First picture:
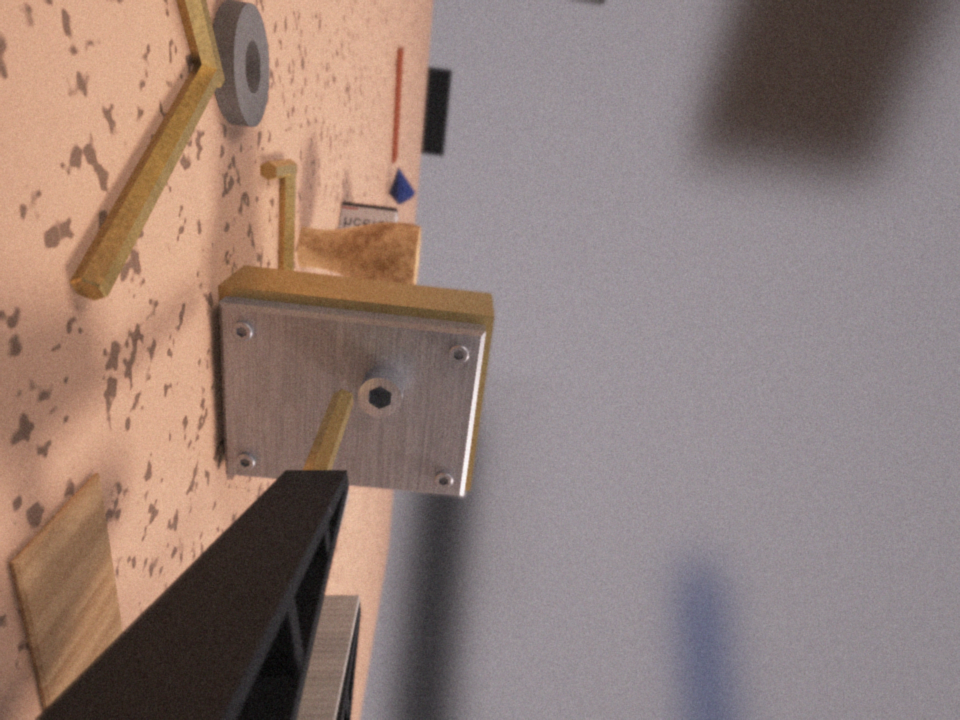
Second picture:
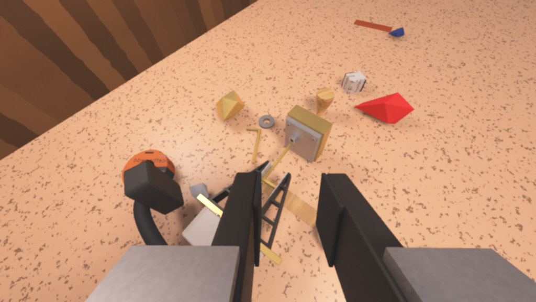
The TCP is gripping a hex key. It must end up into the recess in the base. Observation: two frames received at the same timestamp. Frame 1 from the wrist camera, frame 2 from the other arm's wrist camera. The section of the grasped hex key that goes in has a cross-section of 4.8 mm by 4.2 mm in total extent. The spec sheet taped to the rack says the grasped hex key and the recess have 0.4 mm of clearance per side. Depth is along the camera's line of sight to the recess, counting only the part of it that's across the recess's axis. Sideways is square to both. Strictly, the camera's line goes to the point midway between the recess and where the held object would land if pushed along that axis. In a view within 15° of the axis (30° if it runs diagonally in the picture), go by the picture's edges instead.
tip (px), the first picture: [343, 397]
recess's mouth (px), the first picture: [379, 397]
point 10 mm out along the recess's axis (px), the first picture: [373, 419]
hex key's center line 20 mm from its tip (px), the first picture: [324, 450]
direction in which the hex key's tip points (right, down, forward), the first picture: [-0.02, -0.44, 0.90]
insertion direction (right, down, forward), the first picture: [-0.02, -0.39, 0.92]
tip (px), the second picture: [290, 144]
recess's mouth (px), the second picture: [291, 140]
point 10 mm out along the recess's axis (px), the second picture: [286, 146]
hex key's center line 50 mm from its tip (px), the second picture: [266, 176]
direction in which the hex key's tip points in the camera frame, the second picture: [0.58, -0.71, 0.40]
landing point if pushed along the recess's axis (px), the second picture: [291, 143]
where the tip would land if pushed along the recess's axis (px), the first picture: [345, 393]
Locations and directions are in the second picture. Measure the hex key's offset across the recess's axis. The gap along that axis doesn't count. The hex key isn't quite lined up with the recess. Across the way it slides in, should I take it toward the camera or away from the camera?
toward
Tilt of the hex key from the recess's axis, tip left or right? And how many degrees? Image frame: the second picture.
left, 3 degrees
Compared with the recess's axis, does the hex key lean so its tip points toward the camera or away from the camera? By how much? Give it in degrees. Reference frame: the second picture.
away, 1 degree
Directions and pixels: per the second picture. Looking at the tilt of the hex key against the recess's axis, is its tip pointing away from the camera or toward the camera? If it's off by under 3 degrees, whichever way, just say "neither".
neither
